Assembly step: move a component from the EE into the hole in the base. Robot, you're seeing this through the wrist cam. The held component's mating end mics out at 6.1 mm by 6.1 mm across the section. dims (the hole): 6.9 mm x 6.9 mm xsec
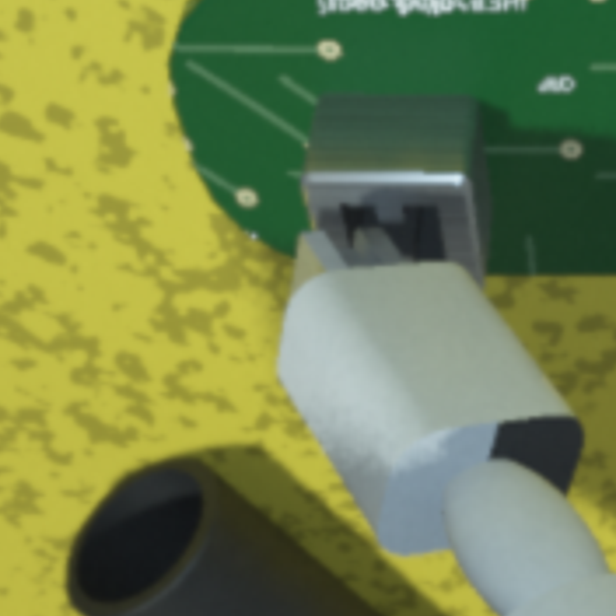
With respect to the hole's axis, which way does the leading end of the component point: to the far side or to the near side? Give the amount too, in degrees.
13° to the far side

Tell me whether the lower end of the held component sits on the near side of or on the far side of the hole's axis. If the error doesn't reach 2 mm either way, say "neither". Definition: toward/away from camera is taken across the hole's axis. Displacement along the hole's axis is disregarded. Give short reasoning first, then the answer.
Leading end at [333, 264], hole at [395, 240]
Gap along the axis ≈ 2.1 mm
Pushed straight in, it lands at [337, 242]
Its miss has a component of 14.1 px to the far side
Scale that way ≈ 9.81 px/mm
Offset = 14.1 / 9.81 = 1.4 mm
Answer: neither

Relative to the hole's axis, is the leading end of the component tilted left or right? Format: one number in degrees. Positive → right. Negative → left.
-28

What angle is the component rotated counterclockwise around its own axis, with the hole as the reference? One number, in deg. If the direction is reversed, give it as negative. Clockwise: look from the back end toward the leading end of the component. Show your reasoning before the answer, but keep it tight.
Across its leading end, its midline runs from [293, 267] to [372, 261]
Matched to the hole, that would run from [293, 279] to [372, 249]
So it's rolled about 20° clockwise
Answer: -20

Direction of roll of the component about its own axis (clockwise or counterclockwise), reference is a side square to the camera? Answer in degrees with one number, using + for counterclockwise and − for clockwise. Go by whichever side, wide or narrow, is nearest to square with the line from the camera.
-36

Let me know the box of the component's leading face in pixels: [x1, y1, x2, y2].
[288, 226, 378, 301]

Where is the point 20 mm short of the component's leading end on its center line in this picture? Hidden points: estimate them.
[454, 442]

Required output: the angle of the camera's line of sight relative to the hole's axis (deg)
45

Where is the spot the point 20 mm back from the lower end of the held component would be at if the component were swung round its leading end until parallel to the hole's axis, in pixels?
[294, 487]
